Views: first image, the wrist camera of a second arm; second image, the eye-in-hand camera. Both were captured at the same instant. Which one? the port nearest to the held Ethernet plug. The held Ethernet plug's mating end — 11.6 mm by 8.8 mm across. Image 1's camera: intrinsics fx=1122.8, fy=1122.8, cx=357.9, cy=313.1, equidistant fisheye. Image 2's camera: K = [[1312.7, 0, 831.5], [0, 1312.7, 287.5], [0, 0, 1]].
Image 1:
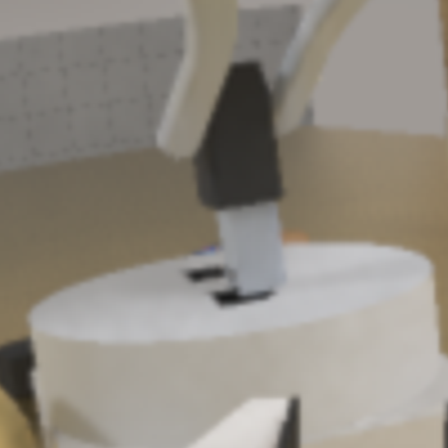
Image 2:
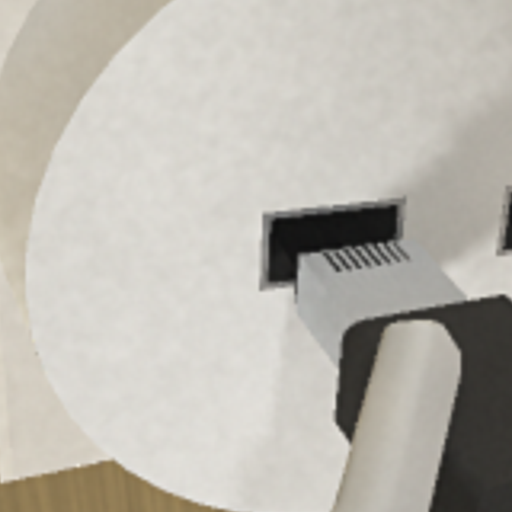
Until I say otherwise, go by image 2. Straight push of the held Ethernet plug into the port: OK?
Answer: Not yet. Swing the held Ethernet plug's tail end 3° left, pivoting on its tip. Move the held Ethernet plug 4 mm closer to the camera. Then guide it straight in.
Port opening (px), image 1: [236, 296]
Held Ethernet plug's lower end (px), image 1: [253, 288]
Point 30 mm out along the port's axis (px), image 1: [214, 121]
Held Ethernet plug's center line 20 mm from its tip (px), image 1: [236, 173]
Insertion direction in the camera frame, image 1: [0.10, 0.97, 0.24]
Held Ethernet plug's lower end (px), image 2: [354, 273]
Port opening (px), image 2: [334, 243]
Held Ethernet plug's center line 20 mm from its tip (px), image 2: [448, 388]
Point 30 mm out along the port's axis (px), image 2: [465, 430]
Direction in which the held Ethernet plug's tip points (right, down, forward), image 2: [-0.63, -0.52, 0.57]
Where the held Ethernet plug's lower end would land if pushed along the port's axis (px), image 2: [353, 271]
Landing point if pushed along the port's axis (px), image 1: [253, 290]
